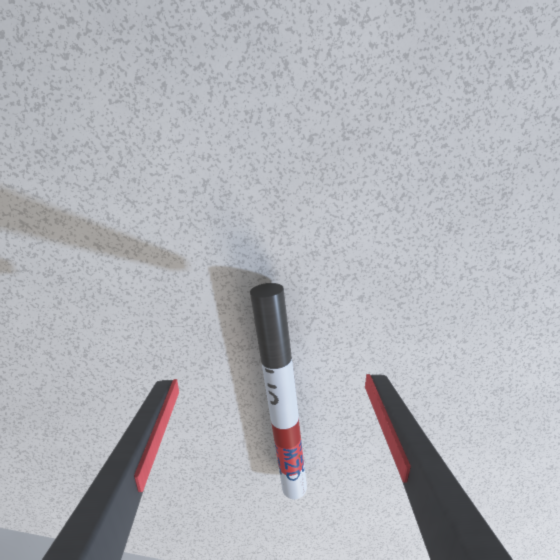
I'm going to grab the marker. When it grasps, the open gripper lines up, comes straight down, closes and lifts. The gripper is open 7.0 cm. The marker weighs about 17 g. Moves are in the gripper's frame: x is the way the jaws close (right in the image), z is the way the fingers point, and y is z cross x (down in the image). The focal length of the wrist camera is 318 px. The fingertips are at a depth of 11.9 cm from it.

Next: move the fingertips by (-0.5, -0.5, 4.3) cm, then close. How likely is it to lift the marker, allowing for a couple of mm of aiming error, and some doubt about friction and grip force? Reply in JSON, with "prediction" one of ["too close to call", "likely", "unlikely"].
{"prediction": "too close to call"}
